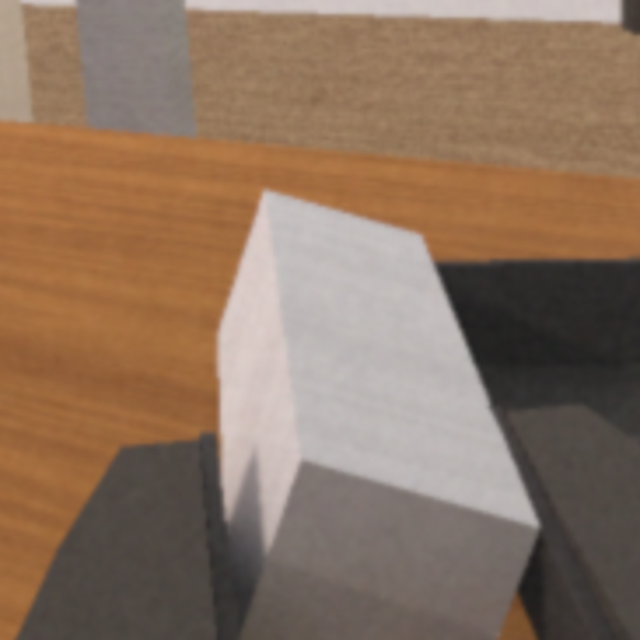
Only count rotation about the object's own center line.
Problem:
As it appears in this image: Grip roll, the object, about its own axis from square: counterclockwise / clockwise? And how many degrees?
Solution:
21.1 deg clockwise

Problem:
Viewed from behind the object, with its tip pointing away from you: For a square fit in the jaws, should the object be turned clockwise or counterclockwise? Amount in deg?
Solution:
21.1 deg counterclockwise

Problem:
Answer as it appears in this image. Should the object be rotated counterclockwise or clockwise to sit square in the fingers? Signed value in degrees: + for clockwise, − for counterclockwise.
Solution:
-21.1
